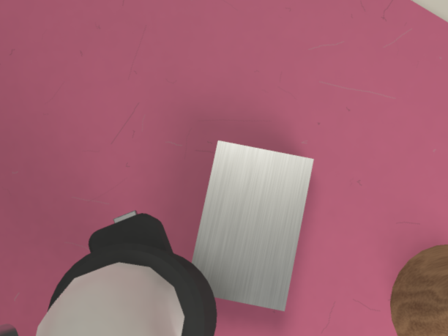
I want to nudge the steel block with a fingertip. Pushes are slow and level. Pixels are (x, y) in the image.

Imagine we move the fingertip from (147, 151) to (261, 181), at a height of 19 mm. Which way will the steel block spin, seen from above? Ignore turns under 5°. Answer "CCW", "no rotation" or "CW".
CW
